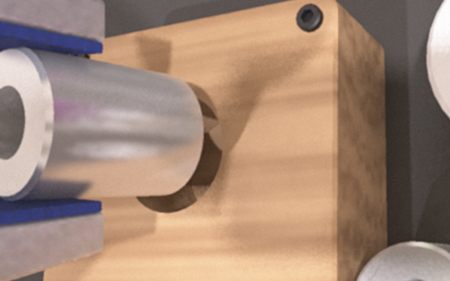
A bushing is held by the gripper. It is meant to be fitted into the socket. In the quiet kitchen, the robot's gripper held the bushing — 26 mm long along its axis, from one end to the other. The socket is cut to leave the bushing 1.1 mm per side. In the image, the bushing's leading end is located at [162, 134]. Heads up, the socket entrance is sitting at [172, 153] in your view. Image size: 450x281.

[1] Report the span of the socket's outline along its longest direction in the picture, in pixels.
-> 121
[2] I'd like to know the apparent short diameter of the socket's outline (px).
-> 93
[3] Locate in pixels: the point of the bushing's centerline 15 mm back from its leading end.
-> [80, 128]
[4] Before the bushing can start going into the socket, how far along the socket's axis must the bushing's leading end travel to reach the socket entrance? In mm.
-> 9 mm
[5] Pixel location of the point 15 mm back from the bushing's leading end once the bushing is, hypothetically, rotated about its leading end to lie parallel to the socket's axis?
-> [91, 114]
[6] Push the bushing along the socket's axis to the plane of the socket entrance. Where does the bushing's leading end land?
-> [194, 144]
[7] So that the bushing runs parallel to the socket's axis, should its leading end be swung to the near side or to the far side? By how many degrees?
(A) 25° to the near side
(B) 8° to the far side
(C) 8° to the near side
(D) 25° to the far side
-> B
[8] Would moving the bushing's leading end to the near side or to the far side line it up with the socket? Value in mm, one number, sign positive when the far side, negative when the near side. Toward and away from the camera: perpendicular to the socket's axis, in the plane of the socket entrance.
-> 5
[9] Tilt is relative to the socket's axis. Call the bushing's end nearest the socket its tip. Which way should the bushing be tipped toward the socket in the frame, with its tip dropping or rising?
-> dropping
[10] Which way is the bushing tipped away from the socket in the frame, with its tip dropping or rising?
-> rising
